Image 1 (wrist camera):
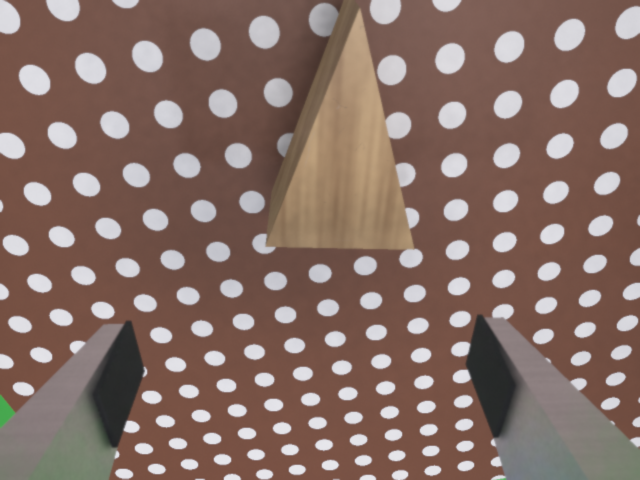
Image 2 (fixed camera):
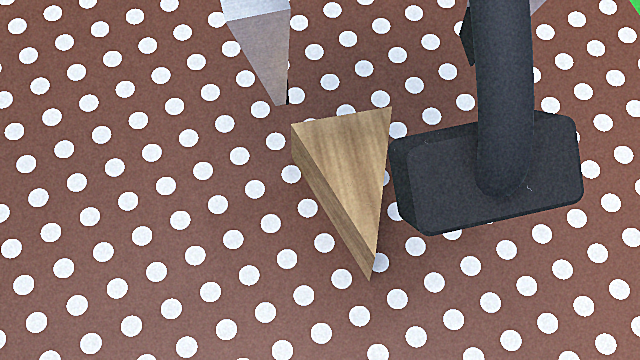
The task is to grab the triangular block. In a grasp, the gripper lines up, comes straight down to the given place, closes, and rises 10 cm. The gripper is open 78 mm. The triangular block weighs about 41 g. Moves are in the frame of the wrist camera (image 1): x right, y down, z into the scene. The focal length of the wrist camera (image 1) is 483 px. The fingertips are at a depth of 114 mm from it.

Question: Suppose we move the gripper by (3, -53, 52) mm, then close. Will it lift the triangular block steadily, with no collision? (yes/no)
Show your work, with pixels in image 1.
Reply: Open fingertips: (206, 155) and (433, 154)
Their height above the table: 16 mm
Way in: clear.
The fingers overlap it by 24 mm from their tips.
Width at the pads: 39 mm
Once gripped, the pads press on it about 20° from head-on.
Weight: about 41 g
Center of mass: (341, 156), 1 mm horizontally from the middle of where it's gripped
The pads can hold that.
Answer: yes
